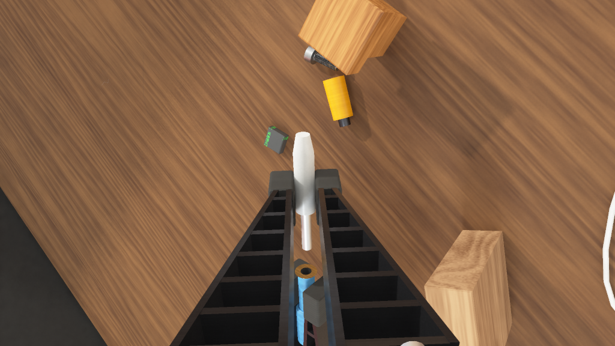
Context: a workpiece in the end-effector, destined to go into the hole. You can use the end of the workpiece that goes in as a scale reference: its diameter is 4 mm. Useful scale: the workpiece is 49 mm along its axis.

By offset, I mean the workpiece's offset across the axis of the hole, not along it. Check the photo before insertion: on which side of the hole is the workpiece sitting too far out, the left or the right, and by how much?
The right, 0.8 mm
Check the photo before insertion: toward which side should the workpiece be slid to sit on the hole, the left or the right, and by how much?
The left, 0.8 mm
